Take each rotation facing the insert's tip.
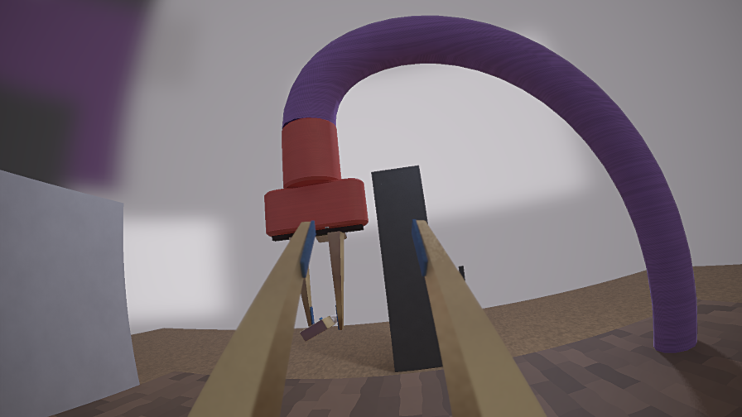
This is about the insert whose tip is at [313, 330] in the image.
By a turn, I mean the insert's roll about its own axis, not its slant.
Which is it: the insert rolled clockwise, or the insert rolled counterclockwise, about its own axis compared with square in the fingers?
Counterclockwise
